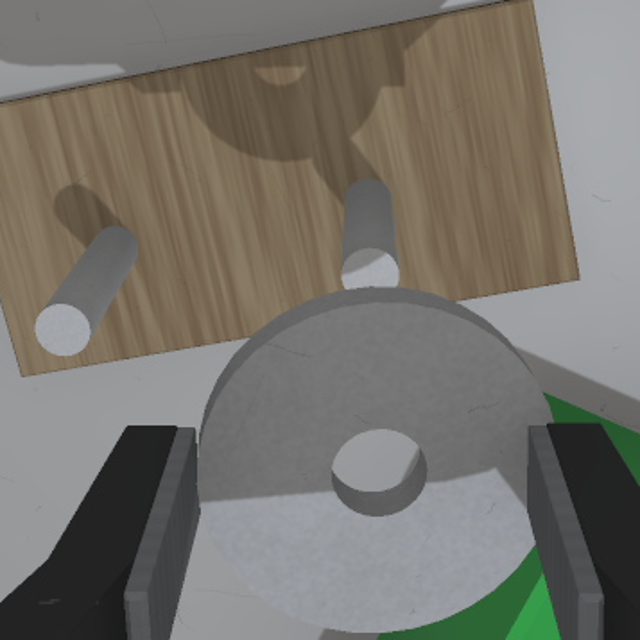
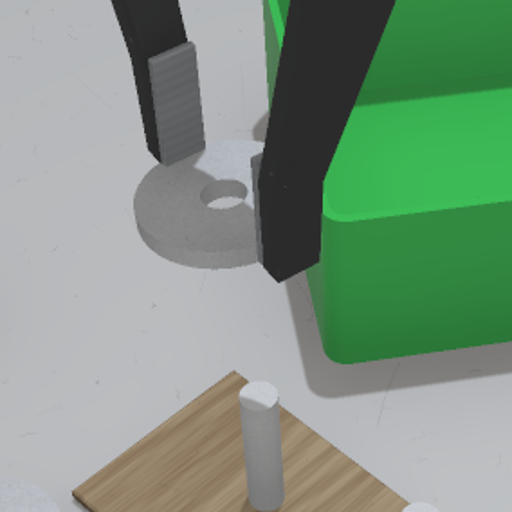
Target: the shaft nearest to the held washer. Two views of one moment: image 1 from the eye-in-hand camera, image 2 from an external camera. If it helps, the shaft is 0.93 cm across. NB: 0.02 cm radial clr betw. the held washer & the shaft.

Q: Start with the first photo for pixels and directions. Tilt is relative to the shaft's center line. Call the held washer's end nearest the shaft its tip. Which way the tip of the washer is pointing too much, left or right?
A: It points too much to the left.
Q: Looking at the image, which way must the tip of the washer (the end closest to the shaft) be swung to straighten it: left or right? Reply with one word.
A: right
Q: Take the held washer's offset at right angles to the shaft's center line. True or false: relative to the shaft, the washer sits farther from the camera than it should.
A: False
